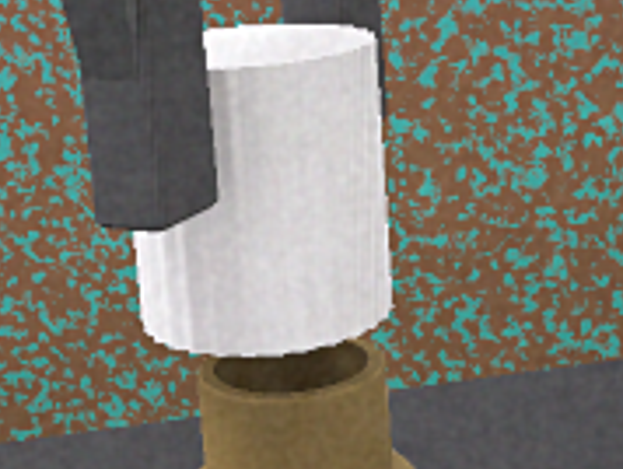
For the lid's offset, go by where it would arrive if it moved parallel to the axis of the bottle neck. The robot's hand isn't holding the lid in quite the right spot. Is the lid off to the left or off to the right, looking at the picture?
It's off to the left.
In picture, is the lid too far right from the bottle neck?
No
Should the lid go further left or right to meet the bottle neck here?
right
